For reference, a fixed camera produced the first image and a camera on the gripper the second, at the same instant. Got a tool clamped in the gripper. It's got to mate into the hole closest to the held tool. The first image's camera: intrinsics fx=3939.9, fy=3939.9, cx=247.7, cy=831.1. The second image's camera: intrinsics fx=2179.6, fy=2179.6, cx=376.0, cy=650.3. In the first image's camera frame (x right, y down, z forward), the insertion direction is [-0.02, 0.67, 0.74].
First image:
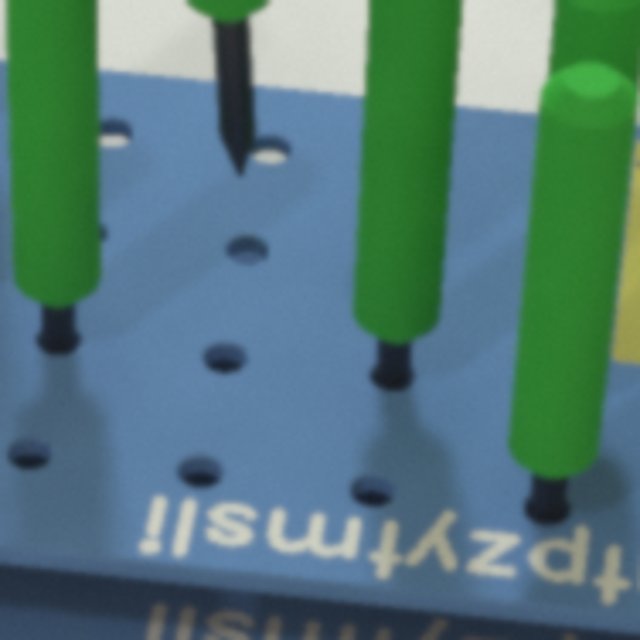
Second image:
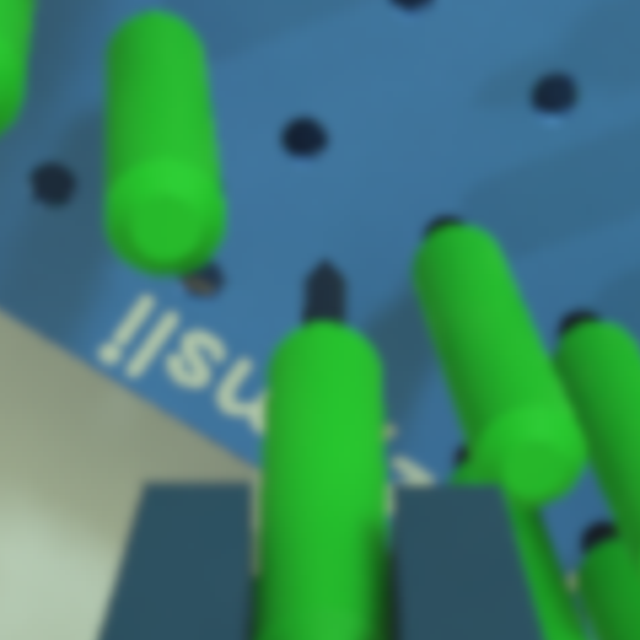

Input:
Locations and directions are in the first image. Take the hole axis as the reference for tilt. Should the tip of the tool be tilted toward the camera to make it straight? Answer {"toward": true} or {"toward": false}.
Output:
{"toward": true}

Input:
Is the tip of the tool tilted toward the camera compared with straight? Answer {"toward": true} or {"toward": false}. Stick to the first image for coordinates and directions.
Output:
{"toward": false}

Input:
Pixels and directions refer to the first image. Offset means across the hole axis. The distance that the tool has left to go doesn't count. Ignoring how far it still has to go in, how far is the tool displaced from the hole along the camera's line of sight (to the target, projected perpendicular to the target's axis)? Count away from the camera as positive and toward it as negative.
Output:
-2 mm

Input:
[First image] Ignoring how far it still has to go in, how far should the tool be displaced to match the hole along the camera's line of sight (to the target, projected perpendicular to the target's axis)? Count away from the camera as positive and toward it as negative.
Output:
+2 mm

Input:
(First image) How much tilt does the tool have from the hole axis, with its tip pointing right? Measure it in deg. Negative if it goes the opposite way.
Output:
4

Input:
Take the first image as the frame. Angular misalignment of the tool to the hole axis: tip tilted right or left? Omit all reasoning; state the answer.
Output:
right

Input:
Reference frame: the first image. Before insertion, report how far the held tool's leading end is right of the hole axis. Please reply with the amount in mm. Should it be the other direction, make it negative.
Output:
1

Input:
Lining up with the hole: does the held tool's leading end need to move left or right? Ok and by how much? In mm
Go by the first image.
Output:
left, 1 mm
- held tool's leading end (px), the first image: [240, 175]
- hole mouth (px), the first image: [225, 357]
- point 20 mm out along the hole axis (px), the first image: [228, 207]
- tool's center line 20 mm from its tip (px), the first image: [231, 19]
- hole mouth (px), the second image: [304, 141]
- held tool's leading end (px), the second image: [325, 260]
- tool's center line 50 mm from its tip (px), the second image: [322, 539]
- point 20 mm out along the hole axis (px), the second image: [321, 209]
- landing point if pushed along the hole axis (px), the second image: [302, 168]
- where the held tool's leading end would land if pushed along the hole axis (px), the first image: [235, 373]
